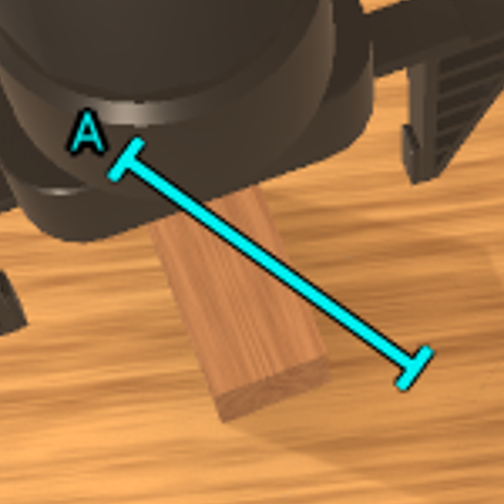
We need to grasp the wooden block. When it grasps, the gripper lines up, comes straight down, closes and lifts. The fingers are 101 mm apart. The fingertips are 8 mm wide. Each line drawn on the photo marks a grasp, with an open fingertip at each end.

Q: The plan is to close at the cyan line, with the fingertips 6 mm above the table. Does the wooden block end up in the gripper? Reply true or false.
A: false
